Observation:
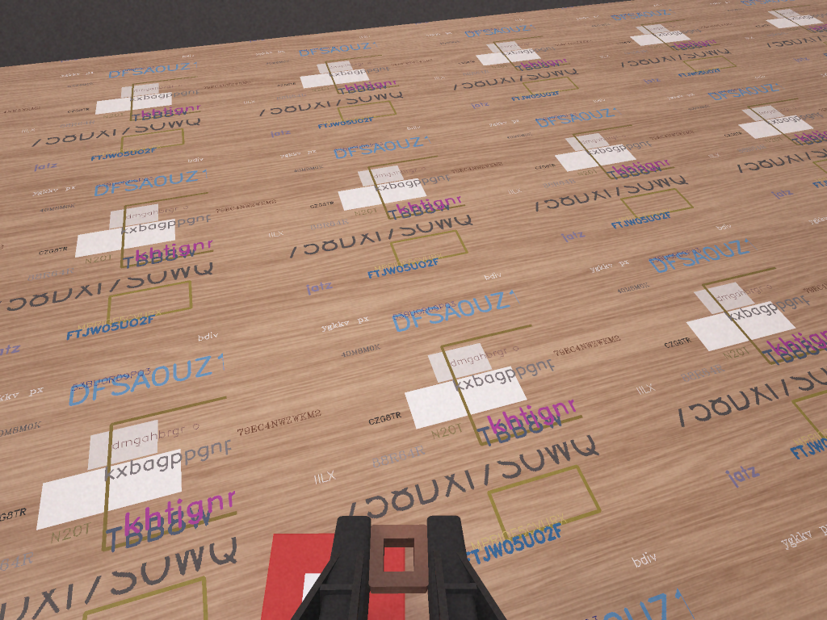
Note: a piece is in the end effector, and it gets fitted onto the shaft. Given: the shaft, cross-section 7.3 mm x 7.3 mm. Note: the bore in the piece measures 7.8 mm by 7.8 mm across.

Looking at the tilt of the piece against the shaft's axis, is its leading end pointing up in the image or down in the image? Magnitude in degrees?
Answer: 0°

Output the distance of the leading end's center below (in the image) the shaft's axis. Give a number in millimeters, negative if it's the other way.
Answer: -5.3

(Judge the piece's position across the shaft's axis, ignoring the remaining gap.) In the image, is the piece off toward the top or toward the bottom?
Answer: Top
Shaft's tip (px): (317, 588)
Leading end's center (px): (398, 562)
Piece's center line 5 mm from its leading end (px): (398, 557)
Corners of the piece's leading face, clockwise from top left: (372, 534), (425, 533), (427, 593), (370, 594)
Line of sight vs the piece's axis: 14°
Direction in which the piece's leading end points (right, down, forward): [-0.02, 0.63, 0.77]

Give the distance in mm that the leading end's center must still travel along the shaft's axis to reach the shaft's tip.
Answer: Unclear from nearly end-on: roughly 0 to 13 mm. A side view would help.
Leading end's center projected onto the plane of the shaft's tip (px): (398, 567)
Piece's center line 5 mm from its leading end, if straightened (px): (398, 557)
